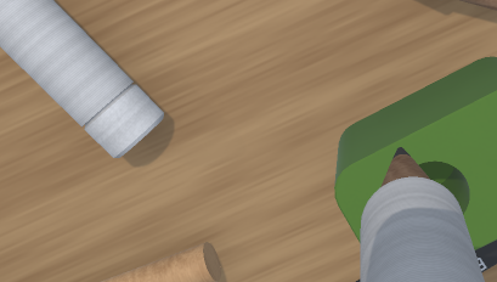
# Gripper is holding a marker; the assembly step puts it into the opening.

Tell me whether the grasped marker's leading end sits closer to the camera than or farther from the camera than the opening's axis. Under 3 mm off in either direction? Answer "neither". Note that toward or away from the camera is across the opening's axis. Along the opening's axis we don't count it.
Closer
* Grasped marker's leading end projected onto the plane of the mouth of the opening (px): [397, 130]
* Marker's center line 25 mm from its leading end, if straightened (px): [407, 196]
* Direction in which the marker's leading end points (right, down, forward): [-0.05, -0.21, 0.98]
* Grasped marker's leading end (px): [400, 150]
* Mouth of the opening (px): [433, 195]
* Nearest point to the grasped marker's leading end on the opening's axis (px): [439, 221]
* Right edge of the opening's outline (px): [469, 188]
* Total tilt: 0 deg
